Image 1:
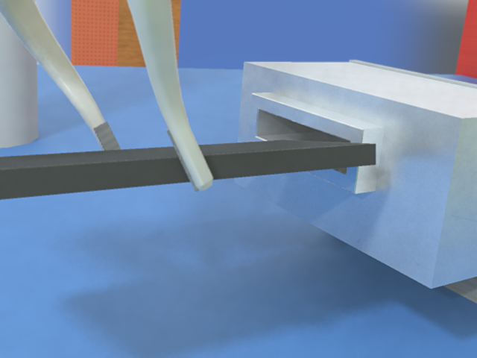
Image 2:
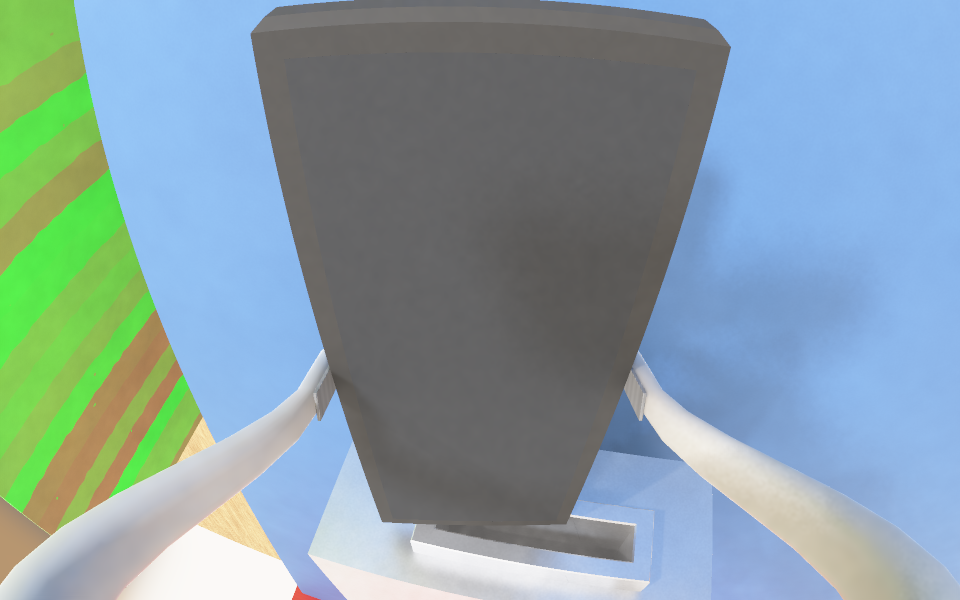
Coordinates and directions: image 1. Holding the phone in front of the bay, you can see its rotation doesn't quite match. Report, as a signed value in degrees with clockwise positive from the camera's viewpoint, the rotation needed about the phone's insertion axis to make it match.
+12 degrees
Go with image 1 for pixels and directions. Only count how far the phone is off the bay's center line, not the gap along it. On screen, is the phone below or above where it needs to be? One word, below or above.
below
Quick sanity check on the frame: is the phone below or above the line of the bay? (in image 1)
Below
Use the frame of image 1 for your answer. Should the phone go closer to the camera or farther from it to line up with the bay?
Farther
